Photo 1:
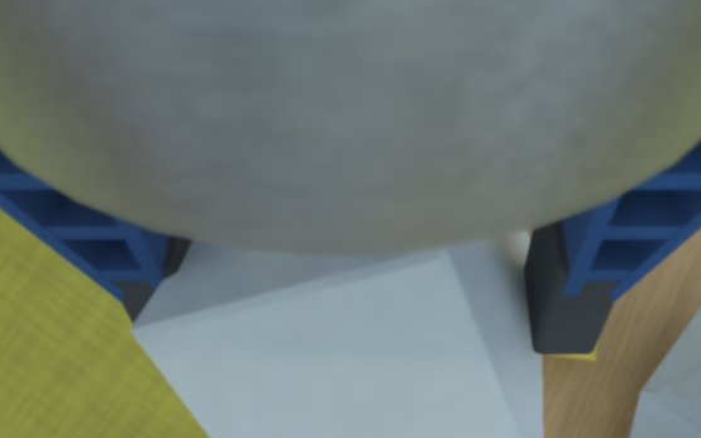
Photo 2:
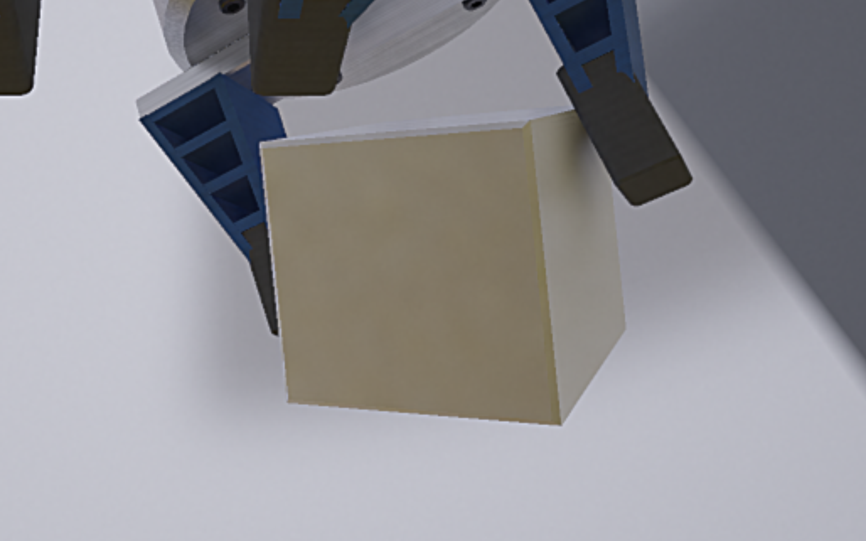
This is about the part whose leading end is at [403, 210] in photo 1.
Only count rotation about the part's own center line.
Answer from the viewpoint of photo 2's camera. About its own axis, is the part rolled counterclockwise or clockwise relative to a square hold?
Clockwise

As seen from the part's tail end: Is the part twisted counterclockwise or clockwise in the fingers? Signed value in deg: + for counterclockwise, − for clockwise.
22

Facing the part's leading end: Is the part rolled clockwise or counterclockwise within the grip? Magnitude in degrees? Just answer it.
Clockwise, 22 degrees
